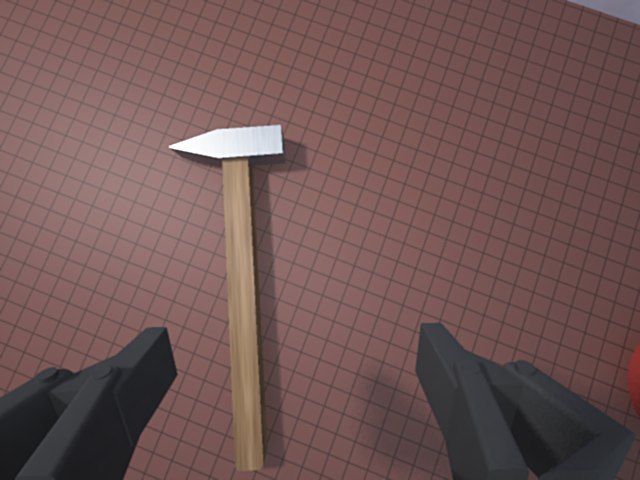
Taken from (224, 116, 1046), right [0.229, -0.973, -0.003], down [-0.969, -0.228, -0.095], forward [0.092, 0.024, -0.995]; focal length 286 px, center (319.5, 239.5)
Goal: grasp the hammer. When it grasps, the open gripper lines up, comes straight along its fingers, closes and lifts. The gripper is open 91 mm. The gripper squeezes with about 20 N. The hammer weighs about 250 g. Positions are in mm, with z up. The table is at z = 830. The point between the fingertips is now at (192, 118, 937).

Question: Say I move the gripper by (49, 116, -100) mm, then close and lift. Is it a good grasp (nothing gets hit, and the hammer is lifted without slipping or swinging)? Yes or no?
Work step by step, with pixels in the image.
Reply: Open fingertips: (110, 209) and (232, 207)
Their height above the table: 7 mm
Way in: a finger hits the hammer at (229, 226).
Answer: No
